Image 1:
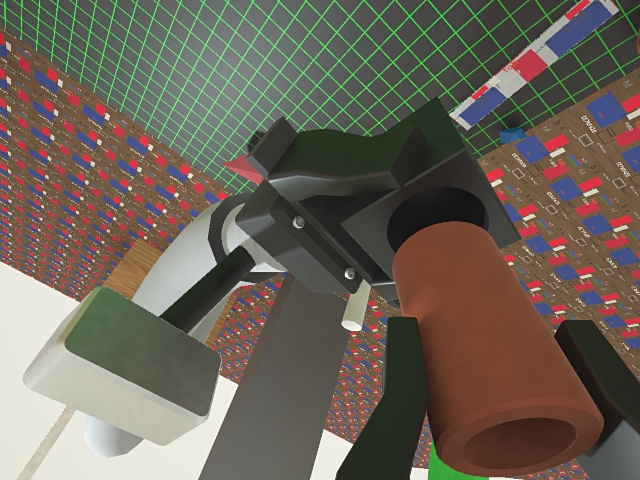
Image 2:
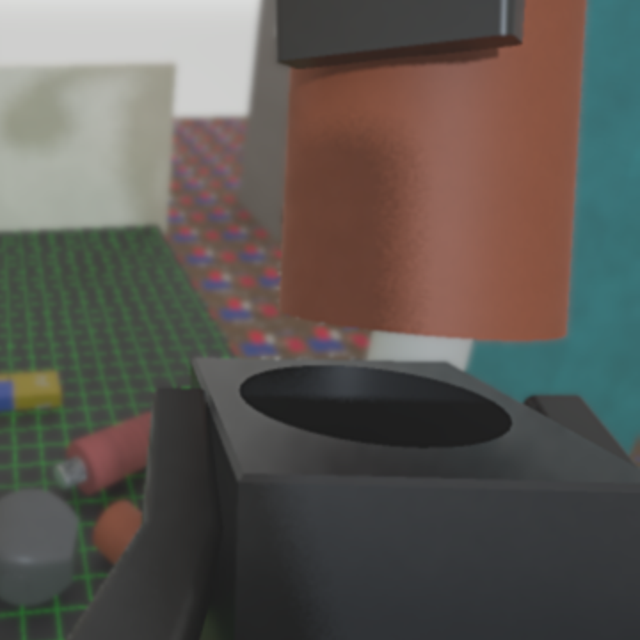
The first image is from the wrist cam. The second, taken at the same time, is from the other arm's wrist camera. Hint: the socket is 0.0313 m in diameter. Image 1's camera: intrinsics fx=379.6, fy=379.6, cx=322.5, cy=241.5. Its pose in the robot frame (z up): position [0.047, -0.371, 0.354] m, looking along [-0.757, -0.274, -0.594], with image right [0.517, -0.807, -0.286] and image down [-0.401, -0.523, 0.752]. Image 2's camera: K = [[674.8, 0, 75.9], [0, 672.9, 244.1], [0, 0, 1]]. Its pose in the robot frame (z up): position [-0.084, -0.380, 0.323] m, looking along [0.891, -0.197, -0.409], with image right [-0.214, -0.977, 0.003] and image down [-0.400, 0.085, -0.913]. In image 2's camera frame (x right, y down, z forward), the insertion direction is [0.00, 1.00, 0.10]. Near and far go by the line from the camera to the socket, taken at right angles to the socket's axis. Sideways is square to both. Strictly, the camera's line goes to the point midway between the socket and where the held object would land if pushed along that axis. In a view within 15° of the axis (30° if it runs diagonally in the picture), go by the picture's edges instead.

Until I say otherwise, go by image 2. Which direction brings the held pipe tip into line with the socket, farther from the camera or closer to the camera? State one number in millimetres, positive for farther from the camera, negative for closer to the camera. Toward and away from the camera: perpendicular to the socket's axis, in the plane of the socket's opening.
+0.4

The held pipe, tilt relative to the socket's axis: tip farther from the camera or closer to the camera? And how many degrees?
5° closer

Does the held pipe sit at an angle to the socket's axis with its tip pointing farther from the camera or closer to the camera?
closer
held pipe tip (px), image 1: (443, 263)
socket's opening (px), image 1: (436, 230)
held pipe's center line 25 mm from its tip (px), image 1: (470, 329)
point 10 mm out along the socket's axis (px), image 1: (442, 250)
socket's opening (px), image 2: (365, 399)
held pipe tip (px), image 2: (410, 318)
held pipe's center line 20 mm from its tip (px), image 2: (418, 154)
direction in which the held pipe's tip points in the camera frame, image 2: [-0.04, 1.00, 0.03]
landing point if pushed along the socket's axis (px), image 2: (406, 405)
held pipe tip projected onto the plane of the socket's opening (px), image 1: (437, 241)

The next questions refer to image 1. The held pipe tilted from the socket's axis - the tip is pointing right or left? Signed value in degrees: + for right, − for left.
-4

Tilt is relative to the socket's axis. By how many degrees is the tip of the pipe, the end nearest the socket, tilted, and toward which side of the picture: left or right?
4° to the left

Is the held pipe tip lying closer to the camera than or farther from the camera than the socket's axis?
farther

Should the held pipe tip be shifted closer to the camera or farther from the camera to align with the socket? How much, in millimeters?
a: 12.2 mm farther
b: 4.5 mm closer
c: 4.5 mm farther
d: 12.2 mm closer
b
